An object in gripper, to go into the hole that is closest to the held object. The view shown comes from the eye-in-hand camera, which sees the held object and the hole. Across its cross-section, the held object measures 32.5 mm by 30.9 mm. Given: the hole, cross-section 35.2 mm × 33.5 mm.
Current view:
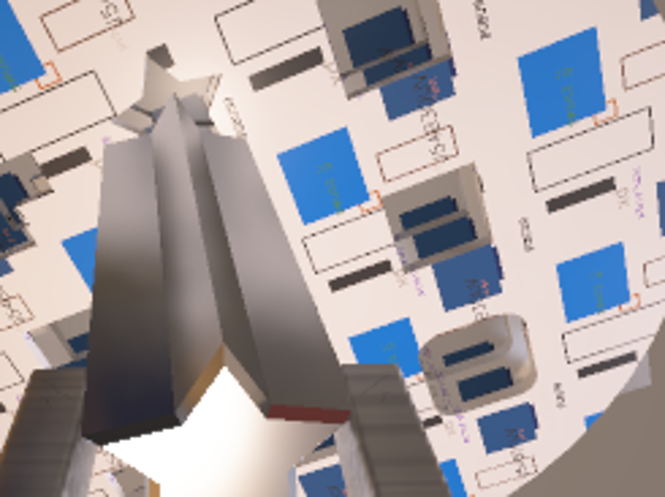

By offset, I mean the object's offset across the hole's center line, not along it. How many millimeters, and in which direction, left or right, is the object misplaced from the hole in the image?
2 mm, right
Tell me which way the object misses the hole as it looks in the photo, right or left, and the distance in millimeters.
Right, 2 millimeters
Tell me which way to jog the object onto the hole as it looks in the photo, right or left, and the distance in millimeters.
Left, 2 millimeters
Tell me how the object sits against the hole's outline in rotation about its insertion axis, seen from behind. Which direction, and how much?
Clockwise, 22 degrees
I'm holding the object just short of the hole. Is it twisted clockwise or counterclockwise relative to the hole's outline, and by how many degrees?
Clockwise, 22 degrees.
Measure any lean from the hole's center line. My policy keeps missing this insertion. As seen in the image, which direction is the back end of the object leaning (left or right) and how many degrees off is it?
Right, 5 degrees
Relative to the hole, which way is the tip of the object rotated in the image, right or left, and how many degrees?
Left, 5 degrees
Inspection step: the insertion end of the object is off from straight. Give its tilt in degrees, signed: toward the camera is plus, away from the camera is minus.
2°
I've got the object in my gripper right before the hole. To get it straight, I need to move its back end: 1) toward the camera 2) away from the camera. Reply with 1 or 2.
1
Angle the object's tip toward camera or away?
away
